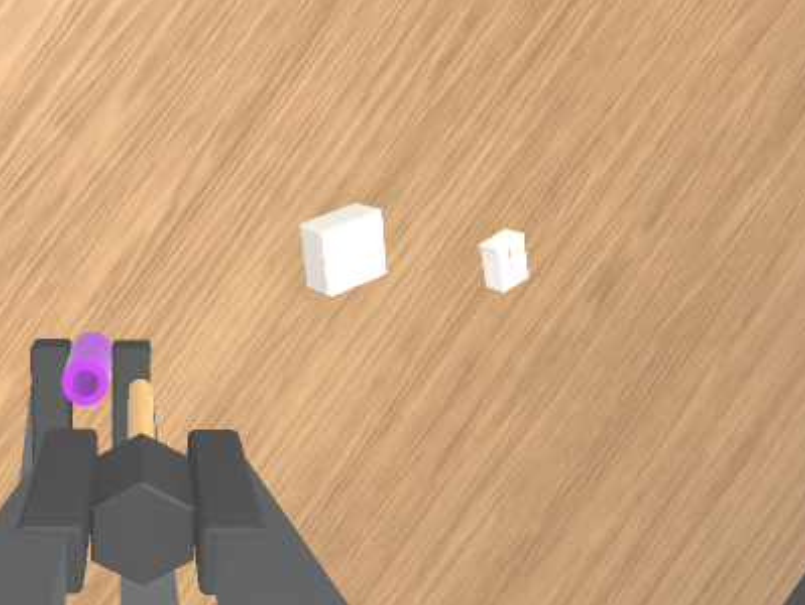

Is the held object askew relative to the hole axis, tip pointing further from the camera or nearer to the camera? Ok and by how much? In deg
Nearer, 5 deg
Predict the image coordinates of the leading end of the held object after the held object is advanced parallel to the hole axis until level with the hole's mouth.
[140, 384]
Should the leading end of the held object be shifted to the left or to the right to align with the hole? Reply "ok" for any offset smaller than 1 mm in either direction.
Left
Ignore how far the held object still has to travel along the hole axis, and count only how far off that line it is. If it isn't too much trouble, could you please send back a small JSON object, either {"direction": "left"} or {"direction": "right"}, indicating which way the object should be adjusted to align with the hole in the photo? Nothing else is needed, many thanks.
{"direction": "left"}
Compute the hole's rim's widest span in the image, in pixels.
28 px
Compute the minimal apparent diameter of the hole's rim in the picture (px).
27 px
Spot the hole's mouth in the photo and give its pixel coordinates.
[85, 383]
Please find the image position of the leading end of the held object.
[140, 390]
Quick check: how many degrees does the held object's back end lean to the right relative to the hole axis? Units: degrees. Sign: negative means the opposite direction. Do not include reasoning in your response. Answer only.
1
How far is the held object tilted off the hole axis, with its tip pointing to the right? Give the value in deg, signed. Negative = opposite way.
-1
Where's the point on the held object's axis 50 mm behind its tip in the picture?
[142, 527]
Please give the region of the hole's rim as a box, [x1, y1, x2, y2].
[70, 370, 99, 396]
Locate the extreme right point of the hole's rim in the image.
[99, 385]
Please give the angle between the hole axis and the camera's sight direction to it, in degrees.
17 deg
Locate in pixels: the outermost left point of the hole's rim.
[70, 381]
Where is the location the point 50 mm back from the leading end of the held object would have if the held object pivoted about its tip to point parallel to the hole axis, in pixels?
[138, 496]
